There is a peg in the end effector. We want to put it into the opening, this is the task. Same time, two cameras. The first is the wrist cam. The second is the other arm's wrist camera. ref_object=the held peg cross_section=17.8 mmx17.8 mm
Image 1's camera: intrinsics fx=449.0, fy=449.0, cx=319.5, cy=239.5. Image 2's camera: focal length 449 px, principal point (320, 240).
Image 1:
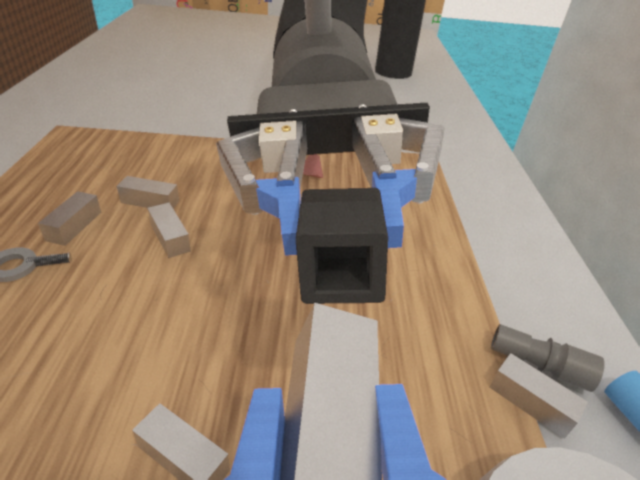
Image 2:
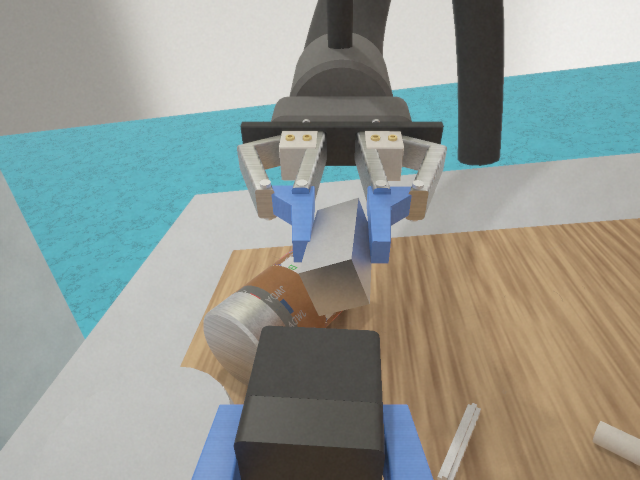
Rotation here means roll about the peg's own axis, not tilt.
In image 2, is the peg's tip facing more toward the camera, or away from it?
Toward

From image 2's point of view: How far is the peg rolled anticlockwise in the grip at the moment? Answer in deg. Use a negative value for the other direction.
21

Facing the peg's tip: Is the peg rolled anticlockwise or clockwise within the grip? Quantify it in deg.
Anticlockwise, 21°
